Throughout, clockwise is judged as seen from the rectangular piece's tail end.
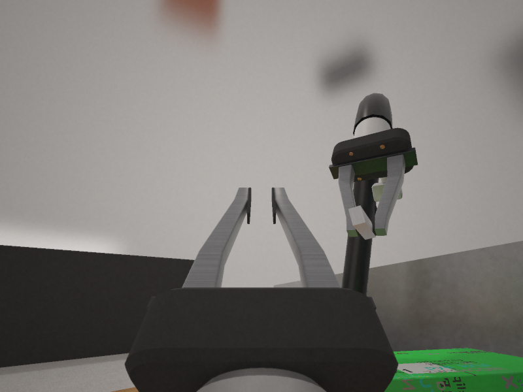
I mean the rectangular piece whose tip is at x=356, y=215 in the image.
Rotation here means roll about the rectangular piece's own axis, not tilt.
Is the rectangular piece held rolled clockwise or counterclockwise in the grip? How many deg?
clockwise, 13°
